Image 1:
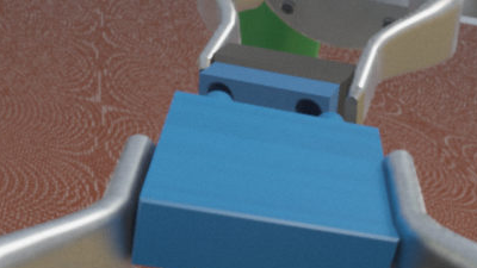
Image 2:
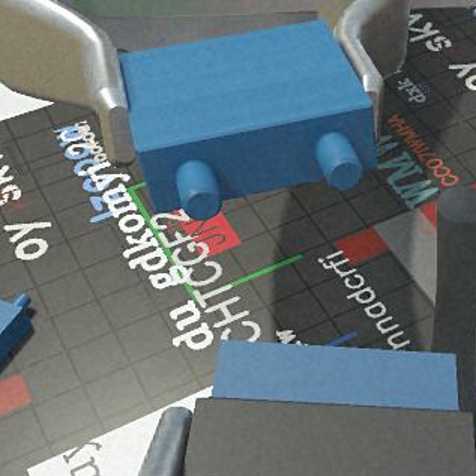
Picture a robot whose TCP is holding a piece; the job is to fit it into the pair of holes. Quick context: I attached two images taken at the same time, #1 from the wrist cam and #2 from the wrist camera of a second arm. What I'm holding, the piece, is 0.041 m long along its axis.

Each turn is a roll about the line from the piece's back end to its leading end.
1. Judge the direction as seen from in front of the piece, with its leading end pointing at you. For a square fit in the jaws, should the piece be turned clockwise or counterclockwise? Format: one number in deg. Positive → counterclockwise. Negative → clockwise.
-8
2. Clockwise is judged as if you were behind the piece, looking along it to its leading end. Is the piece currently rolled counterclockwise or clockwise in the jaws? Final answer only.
clockwise
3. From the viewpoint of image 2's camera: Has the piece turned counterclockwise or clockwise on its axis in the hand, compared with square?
counterclockwise
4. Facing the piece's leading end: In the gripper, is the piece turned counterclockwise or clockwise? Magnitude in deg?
8 degrees counterclockwise
